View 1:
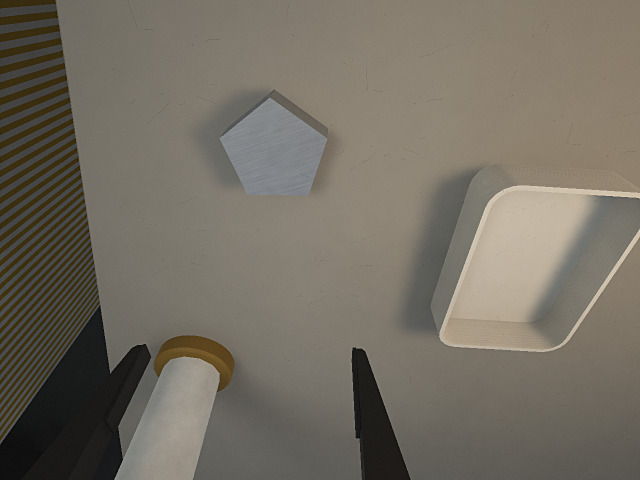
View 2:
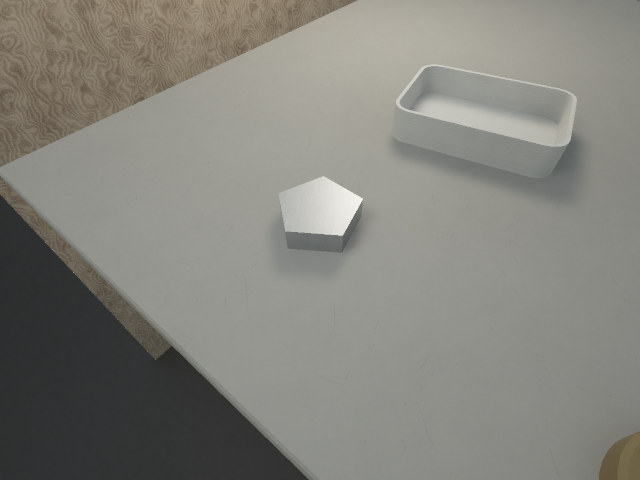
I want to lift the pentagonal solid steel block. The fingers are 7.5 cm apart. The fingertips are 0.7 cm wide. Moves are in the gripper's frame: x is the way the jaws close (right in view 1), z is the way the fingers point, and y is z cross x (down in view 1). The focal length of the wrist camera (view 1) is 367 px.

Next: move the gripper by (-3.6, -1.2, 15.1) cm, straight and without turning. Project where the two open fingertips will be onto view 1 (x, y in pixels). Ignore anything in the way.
(181, 158) and (290, 158)

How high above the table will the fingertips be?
3.8 cm

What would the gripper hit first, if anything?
Nothing
